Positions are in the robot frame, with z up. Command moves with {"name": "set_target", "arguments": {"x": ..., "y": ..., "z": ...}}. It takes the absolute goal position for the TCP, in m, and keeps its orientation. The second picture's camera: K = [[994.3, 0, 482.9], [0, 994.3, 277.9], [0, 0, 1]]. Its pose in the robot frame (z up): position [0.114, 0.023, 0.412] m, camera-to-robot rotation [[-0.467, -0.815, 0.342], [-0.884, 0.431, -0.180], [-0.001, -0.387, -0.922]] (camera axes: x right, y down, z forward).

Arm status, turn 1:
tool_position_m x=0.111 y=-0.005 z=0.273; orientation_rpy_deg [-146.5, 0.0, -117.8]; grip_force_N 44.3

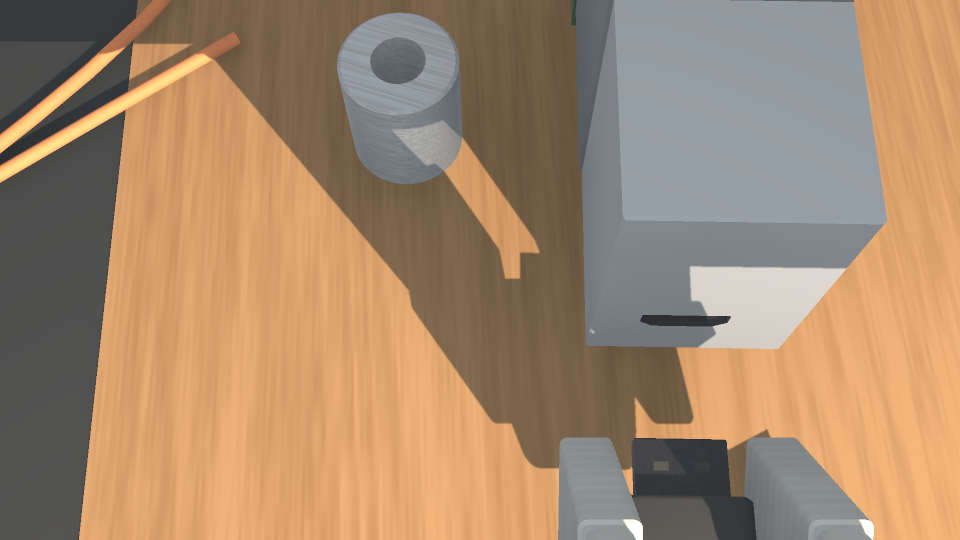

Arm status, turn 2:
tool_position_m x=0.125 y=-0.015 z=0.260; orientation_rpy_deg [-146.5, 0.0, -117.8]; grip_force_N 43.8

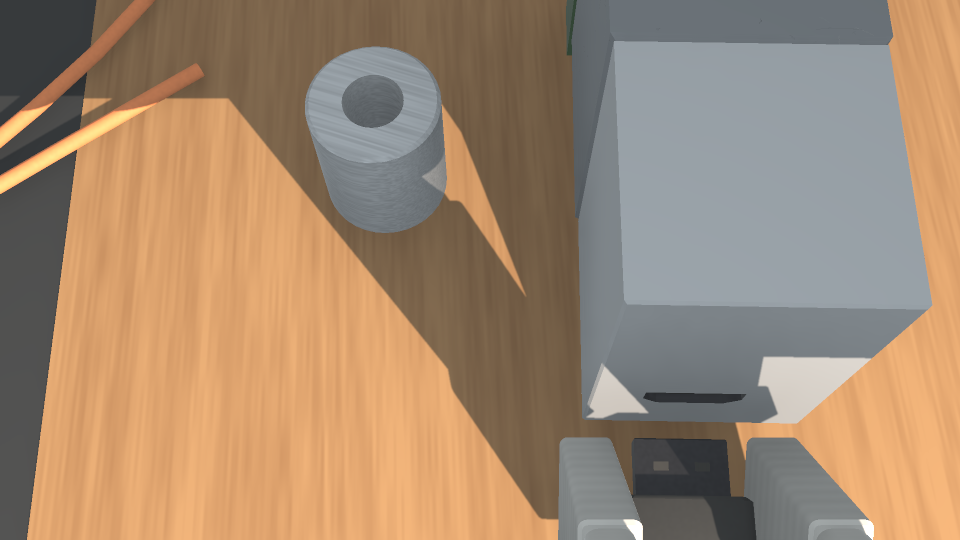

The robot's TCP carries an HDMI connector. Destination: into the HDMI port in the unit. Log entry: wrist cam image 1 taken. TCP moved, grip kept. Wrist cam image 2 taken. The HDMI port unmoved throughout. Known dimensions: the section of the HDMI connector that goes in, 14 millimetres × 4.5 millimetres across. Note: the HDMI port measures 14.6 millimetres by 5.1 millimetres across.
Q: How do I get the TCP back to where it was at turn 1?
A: {"name": "set_target", "arguments": {"x": 0.111, "y": -0.005, "z": 0.273}}
